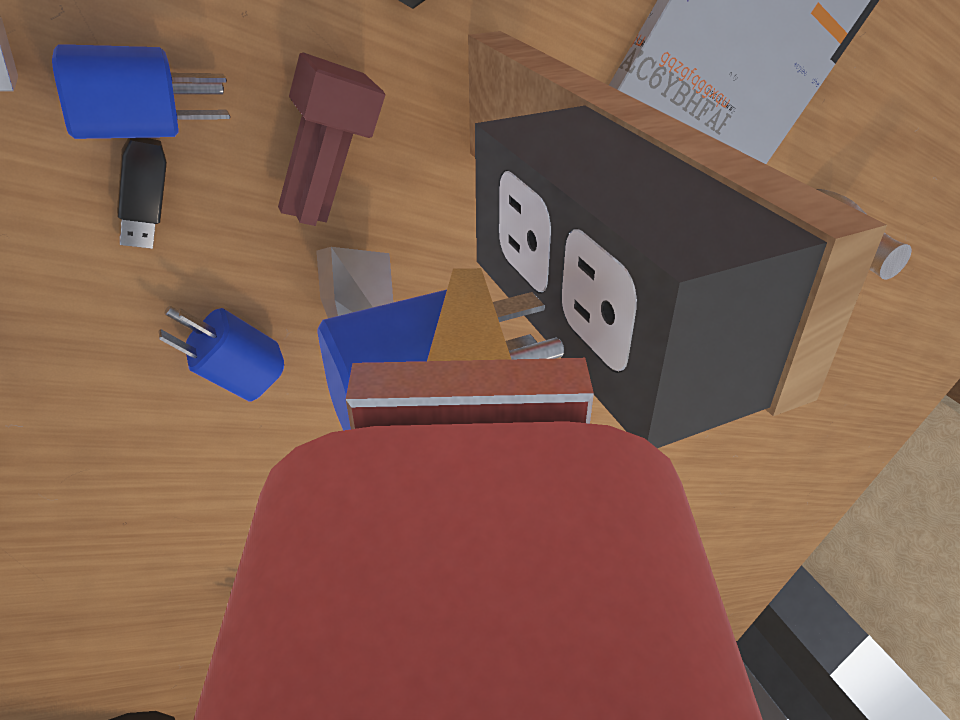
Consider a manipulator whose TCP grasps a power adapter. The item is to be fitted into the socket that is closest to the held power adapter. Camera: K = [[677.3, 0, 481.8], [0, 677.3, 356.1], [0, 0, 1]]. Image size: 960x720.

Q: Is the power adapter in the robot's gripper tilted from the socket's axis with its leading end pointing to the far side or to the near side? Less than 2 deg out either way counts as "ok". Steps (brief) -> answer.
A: Leading end at [548, 333]
50 mm back along its center line: [345, 390]
If it were straight, that would be at [345, 390]
The difference has a component of 0.0 px to the far side
At about 0.57 px/mm, that's 0.0 / 0.57 = 0.0 mm
Its rear end leans asin(0.0 / 50) = 0° that way
Final answer: ok
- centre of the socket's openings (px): [594, 300]
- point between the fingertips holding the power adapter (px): [468, 333]
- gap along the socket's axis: 14.3 mm
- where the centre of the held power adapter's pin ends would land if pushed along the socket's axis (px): [598, 319]
